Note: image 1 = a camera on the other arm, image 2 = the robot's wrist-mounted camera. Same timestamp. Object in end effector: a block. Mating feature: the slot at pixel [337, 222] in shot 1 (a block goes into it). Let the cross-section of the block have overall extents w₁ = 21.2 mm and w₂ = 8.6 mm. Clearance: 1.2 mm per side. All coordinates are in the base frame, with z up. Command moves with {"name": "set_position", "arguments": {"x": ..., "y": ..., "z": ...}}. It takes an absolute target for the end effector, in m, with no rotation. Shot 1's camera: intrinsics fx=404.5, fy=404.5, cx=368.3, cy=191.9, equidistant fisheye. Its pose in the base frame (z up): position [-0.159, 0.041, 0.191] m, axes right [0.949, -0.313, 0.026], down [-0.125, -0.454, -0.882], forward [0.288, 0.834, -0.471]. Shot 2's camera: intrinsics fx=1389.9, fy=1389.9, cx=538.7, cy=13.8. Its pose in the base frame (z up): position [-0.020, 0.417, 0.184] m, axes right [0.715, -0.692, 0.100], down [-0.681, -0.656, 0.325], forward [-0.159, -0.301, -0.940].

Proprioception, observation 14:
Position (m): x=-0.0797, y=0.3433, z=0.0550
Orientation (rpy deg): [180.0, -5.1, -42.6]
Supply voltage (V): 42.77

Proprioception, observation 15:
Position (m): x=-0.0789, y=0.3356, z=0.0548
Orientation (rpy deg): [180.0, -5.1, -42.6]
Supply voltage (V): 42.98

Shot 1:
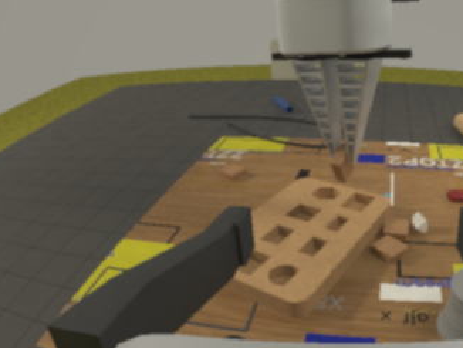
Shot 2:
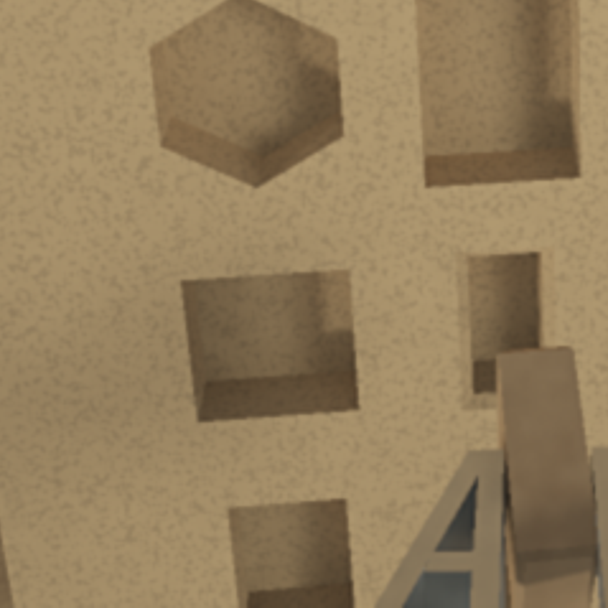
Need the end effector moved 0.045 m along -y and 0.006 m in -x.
{"name": "set_position", "arguments": {"x": -0.0849, "y": 0.2906, "z": 0.0548}}
